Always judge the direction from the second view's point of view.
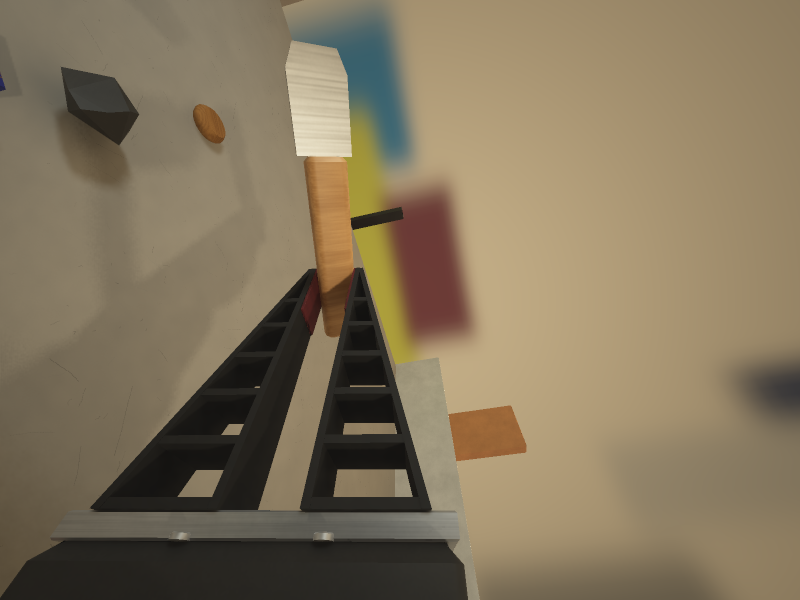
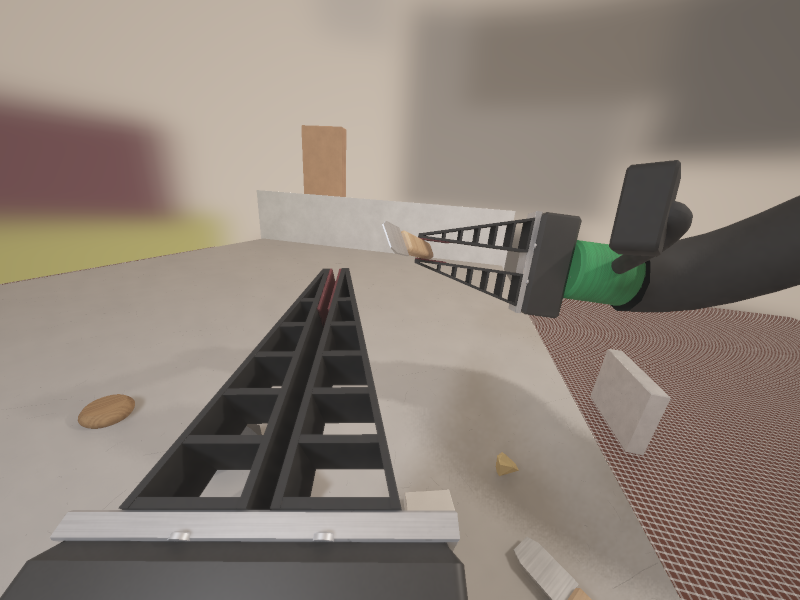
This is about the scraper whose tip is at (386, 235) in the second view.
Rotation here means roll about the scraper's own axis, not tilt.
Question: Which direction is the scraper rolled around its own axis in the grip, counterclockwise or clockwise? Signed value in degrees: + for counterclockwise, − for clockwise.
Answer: 29
